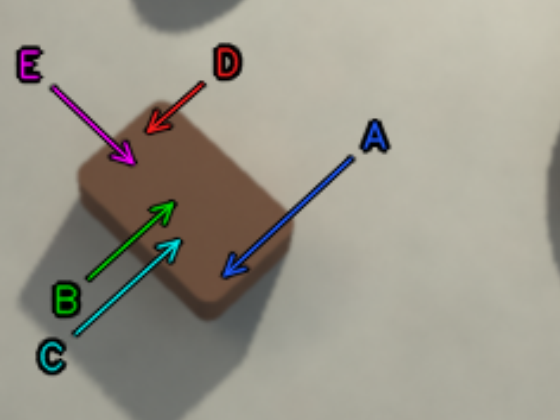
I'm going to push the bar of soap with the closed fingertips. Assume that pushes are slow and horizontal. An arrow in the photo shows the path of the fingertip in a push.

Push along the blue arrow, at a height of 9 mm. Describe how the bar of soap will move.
It slides, and turns clockwise by about 35° (seen from above).
